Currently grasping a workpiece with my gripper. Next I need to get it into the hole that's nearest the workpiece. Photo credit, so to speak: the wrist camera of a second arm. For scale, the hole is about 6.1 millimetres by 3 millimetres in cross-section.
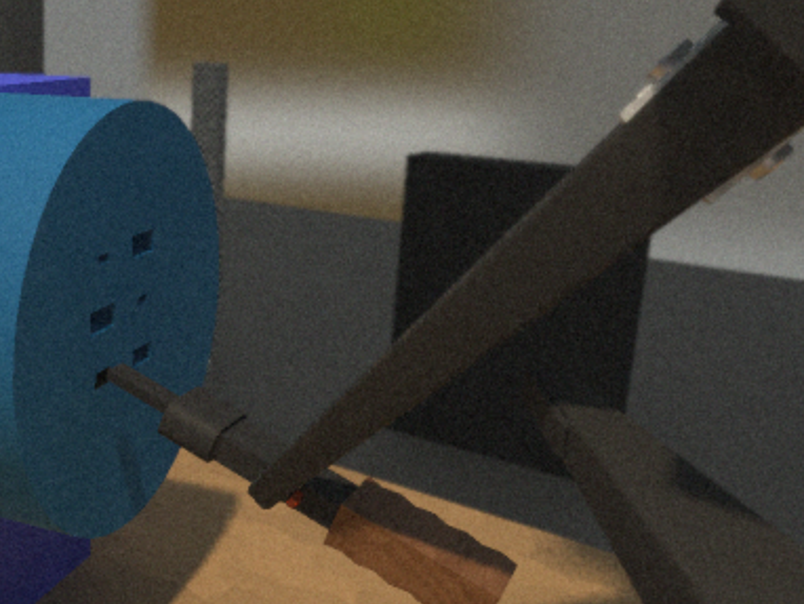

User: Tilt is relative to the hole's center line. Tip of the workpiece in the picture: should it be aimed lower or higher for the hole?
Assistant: lower
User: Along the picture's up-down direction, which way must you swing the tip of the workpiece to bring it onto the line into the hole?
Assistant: Downward
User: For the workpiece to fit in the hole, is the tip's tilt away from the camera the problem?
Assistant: No
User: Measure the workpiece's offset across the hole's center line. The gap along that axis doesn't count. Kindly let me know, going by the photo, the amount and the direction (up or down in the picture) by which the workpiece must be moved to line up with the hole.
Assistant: Down, 1.9 mm
